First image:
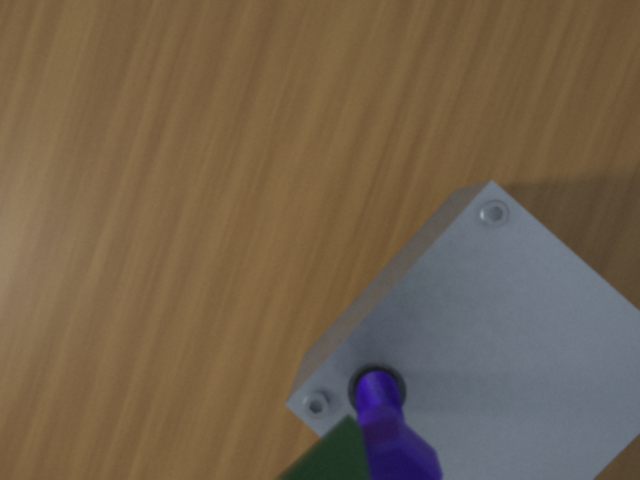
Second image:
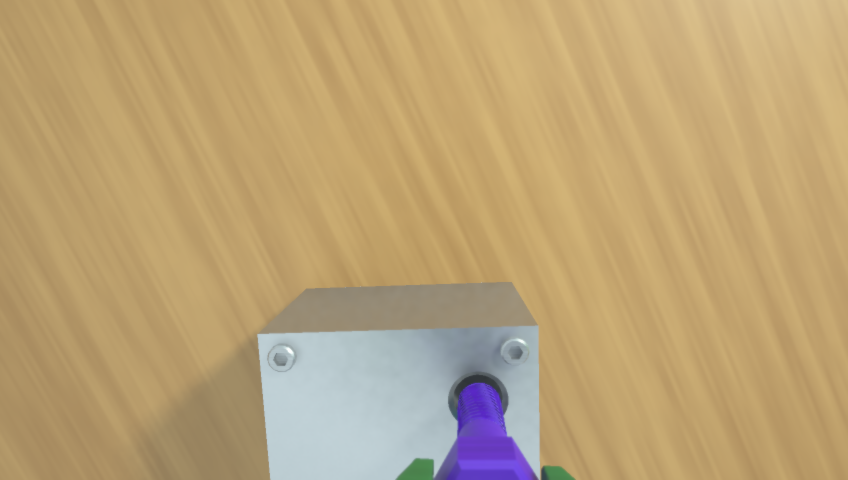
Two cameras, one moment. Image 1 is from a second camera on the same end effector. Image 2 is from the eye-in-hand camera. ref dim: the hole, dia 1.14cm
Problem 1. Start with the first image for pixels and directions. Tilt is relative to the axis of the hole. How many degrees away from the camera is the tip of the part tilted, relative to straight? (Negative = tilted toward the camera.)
-3°
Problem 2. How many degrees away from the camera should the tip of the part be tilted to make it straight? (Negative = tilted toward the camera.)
3°
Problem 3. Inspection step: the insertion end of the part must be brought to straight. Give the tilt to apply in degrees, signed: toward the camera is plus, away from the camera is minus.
-3°
